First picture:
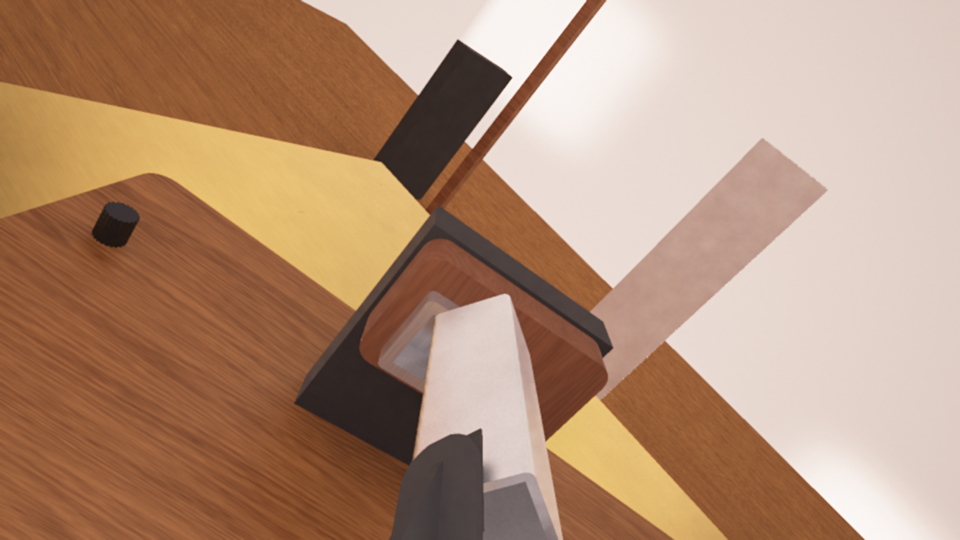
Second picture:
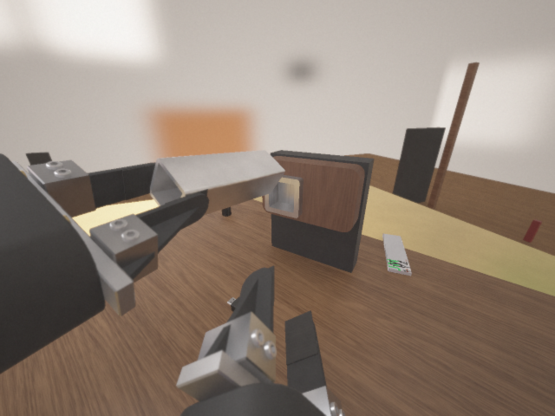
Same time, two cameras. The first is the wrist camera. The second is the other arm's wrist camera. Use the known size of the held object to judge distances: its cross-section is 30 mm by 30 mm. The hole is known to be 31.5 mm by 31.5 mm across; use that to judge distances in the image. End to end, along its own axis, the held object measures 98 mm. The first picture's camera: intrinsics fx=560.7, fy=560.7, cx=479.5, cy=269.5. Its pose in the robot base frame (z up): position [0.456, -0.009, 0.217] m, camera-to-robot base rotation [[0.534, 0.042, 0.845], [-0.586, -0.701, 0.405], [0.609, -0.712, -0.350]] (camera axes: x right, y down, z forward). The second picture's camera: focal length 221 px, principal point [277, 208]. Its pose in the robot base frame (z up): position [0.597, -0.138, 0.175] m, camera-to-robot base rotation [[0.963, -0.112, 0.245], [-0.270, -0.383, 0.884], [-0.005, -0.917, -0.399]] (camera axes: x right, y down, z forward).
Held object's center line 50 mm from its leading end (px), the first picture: [485, 413]
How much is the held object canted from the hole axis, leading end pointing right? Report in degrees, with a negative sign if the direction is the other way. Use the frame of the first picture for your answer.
0
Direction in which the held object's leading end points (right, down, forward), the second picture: [0.58, -0.25, 0.78]
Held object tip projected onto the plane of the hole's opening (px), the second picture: [280, 167]
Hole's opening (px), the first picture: [441, 356]
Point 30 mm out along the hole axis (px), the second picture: [265, 205]
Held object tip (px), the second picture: [267, 172]
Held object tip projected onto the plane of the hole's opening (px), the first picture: [482, 307]
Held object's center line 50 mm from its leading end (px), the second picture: [226, 180]
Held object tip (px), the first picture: [483, 337]
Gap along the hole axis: 23.6 mm
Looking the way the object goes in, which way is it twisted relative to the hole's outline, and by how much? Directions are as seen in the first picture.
Clockwise, 34°
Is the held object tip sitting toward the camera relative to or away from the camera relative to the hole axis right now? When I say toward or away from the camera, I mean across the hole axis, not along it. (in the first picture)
Toward
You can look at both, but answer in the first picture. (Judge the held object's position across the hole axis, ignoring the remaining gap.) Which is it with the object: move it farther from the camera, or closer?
Move it farther from the camera, 26.5 mm.
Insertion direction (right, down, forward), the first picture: [-0.01, -0.45, 0.90]
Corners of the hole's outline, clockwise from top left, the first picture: [433, 314], [491, 351], [449, 396], [392, 362]
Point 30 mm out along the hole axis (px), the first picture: [437, 400]
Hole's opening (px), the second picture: [281, 196]
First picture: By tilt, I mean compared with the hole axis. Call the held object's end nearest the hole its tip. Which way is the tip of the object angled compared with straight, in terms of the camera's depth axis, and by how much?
Away from the camera, 6°
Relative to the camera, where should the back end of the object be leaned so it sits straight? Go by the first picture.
Away from the camera
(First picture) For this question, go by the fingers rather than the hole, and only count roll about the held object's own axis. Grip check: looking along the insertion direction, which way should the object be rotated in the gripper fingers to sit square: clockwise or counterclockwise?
Counterclockwise
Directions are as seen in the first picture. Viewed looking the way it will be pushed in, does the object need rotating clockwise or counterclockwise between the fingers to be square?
counterclockwise
